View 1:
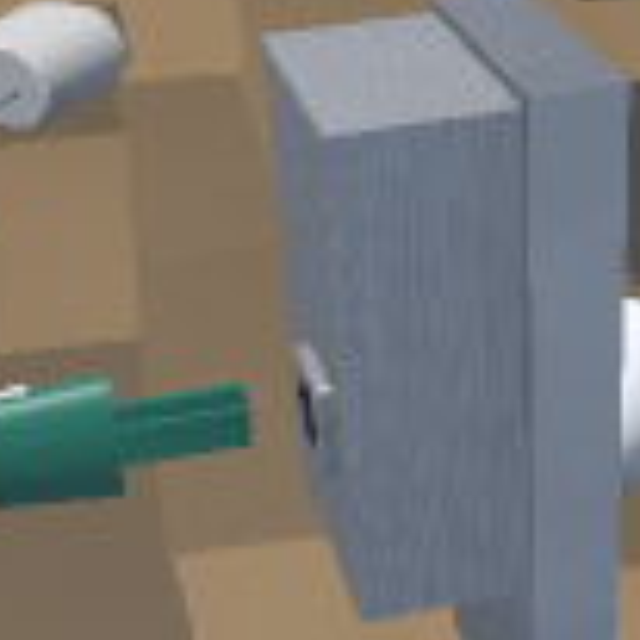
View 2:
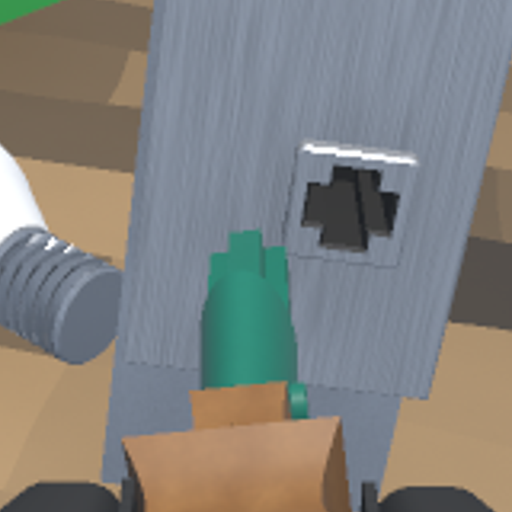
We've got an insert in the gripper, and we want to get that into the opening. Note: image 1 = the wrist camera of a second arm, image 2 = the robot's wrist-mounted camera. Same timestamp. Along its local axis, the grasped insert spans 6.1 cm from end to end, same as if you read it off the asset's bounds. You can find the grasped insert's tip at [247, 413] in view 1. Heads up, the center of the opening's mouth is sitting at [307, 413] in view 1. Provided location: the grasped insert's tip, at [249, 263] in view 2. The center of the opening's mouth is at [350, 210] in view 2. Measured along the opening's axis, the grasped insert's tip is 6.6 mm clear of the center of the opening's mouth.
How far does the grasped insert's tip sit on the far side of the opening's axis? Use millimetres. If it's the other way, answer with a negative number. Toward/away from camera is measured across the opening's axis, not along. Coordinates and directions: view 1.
11.6
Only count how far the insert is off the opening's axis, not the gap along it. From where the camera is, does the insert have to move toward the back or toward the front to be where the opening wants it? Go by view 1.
front
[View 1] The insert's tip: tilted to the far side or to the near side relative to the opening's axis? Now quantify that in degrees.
0 deg
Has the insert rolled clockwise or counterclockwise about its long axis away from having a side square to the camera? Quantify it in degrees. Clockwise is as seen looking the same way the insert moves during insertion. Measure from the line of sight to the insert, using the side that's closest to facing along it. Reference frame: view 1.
Hard to tell from this view: probably between 38 deg clockwise and 11 deg counterclockwise. A closer look or another angle would help.
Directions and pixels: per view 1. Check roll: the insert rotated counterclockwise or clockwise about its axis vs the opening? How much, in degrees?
15 deg counterclockwise
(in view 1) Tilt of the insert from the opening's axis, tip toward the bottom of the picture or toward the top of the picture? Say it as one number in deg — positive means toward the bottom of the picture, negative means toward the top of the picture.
0
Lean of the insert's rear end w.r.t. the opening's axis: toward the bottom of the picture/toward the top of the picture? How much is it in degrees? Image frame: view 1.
0 deg
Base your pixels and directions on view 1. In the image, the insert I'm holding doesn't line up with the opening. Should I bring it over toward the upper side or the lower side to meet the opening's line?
lower
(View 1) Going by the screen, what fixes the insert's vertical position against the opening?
Bring it lower
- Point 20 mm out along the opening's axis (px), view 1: [157, 439]
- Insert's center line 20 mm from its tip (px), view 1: [103, 437]
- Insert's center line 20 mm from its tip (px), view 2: [248, 357]
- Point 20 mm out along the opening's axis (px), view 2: [361, 297]
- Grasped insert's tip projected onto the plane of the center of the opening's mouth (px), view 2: [250, 235]
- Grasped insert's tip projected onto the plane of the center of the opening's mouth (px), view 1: [294, 405]
